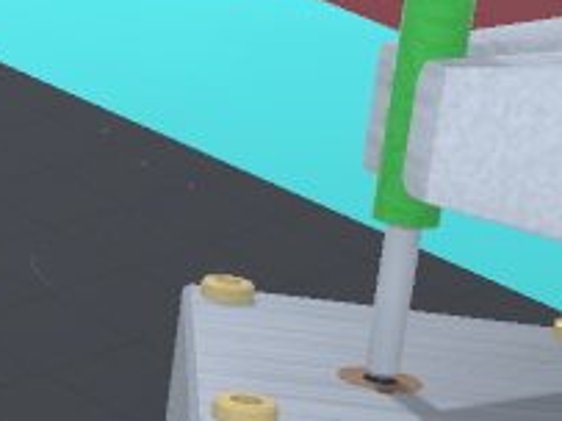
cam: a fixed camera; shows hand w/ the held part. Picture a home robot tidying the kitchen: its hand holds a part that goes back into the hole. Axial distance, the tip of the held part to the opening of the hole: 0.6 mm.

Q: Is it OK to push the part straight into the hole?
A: Yes. It's lined up and straight, so slide it straight in.

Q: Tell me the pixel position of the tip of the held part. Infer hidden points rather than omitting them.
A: [380, 374]

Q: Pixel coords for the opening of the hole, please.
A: [380, 379]

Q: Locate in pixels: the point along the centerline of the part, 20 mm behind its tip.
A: [408, 203]

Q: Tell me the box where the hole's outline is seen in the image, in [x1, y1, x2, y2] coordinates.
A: [361, 374, 398, 385]

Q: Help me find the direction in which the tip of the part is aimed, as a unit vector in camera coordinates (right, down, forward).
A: [-0.13, 0.95, 0.28]

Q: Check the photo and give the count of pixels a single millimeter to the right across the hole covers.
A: 8.8

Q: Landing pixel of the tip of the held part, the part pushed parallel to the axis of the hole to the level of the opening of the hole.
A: [380, 379]
